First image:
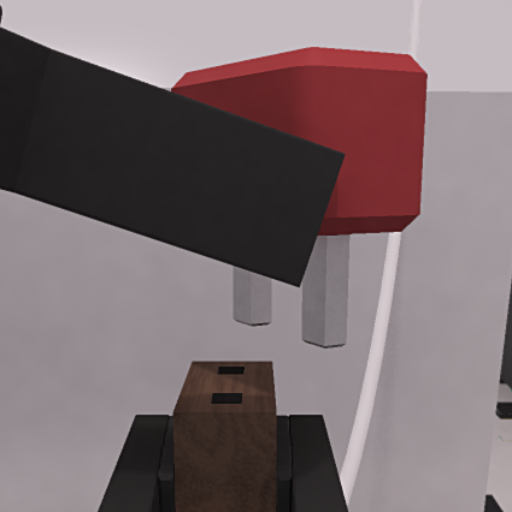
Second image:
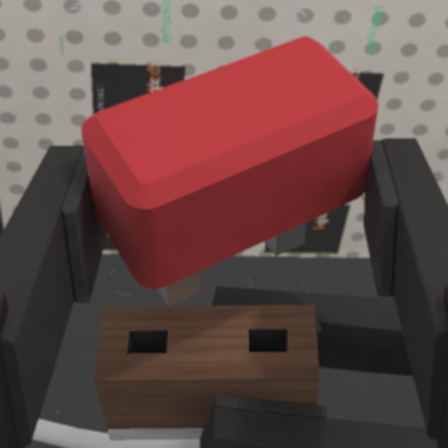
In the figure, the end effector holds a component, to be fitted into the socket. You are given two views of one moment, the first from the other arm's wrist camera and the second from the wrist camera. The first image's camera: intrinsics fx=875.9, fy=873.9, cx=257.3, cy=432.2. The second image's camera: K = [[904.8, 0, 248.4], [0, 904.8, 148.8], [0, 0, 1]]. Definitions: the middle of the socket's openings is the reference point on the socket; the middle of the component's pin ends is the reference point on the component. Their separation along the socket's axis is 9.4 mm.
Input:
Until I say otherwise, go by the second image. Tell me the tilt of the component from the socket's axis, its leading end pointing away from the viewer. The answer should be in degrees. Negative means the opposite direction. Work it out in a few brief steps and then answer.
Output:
Leading end at (233, 267)
30 mm back along its center line: (232, 153)
If it were straight, that would be at (228, 153)
The difference has a component of 0.1 px toward the viewer
At about 4.52 px/mm, that's 0.1 / 4.52 = 0.0 mm
Its tail end leans asin(0.0 / 30) = 0° that way
=> 0
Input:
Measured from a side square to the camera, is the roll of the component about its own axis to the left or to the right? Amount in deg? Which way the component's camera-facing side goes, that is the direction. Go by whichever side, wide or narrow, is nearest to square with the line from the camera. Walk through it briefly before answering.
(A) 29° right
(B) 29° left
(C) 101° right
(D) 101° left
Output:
Across its leading end, its midline runs from (163, 300) to (298, 237)
Square to the camera, that would run from (155, 268) to (310, 267)
So it's rolled about 29° to the right
=> A
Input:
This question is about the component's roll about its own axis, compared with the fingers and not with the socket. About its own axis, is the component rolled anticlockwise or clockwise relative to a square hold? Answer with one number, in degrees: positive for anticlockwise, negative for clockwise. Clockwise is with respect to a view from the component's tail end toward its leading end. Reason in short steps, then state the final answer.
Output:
Across its leading end, its midline runs from (163, 300) to (298, 237)
Square in the fingers, that would run from (155, 267) to (310, 267)
So it's rolled about 30° anticlockwise
=> 30
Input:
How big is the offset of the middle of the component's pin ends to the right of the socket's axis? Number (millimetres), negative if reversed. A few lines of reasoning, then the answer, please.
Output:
Leading end at (233, 267), socket at (207, 341)
Gap along the axis ≈ 9.4 mm
Pushed straight in, it lands at (234, 297)
Its miss has a component of 28.9 px to the right
Scale that way ≈ 5.37 px/mm
Offset = 28.9 / 5.37 = 5.4 mm
=> 5.4
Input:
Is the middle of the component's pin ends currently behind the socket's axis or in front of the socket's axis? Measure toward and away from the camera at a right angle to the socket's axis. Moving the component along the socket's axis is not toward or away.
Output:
behind
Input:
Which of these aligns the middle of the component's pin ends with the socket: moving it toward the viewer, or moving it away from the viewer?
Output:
toward
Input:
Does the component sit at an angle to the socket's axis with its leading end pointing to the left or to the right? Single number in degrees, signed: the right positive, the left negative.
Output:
-1
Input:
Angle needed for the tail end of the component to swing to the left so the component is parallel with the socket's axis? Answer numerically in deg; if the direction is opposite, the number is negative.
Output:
1
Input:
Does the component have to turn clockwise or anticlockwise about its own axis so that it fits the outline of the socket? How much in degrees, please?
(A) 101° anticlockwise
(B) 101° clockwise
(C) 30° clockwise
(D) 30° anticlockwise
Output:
C
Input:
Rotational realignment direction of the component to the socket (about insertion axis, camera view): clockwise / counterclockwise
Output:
clockwise
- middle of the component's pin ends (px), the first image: (285, 333)
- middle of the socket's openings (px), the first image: (229, 383)
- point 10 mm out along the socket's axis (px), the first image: (228, 325)
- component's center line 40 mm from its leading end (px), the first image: (288, 70)
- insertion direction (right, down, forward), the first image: [0.00, 0.96, 0.27]
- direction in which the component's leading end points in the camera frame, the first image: [0.00, 0.96, 0.29]
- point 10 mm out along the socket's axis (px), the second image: (205, 309)
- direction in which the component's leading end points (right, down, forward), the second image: [-0.01, 0.70, 0.71]
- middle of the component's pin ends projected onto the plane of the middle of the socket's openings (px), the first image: (285, 389)
